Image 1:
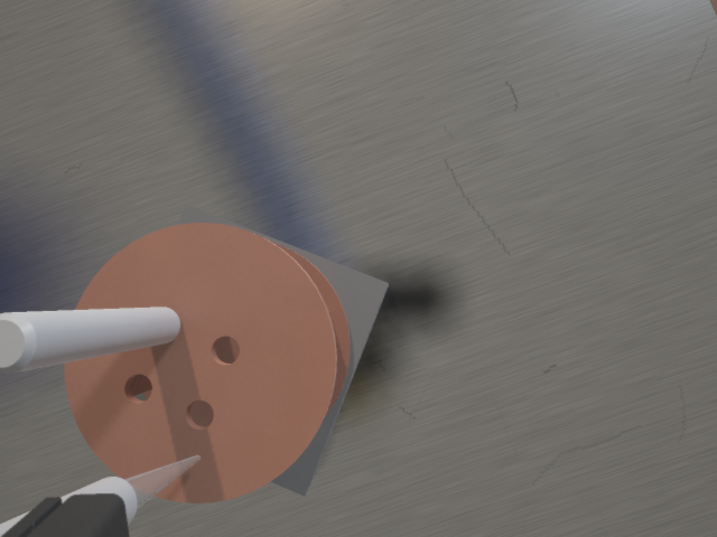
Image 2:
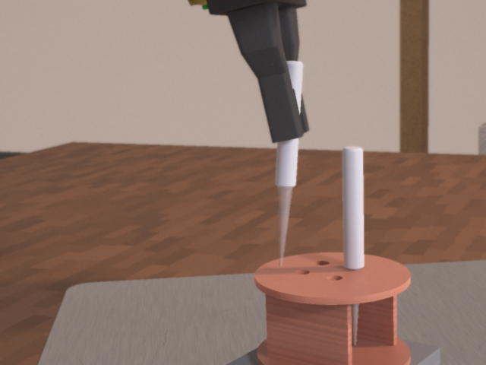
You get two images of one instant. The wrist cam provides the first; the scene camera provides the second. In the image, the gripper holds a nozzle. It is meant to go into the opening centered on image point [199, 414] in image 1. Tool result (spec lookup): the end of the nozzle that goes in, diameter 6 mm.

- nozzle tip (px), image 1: (198,457)
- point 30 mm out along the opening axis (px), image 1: (135,452)
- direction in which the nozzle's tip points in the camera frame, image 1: [0.09, 0.16, 0.98]
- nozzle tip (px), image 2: (280,266)
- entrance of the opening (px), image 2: (302,272)
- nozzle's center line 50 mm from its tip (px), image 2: (287,148)
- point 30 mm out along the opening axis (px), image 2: (300,202)
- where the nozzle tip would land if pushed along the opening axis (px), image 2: (280,271)
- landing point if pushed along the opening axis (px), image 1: (202,454)

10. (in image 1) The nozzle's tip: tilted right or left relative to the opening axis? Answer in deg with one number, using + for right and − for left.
1

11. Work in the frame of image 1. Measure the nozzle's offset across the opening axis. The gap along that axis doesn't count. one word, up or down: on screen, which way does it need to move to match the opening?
up

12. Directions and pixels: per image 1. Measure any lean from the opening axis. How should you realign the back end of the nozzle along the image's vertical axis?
Tilt it down
